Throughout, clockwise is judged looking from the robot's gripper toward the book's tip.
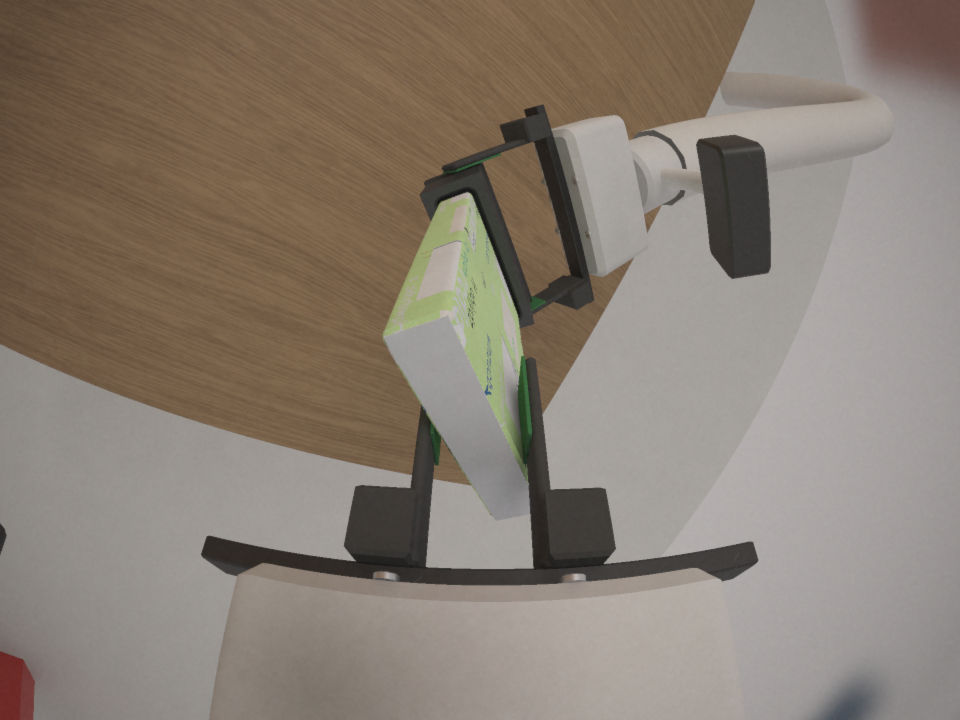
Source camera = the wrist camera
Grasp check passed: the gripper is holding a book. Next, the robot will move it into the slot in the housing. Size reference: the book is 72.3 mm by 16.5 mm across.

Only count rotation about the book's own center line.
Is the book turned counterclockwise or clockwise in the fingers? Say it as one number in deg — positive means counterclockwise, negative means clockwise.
21
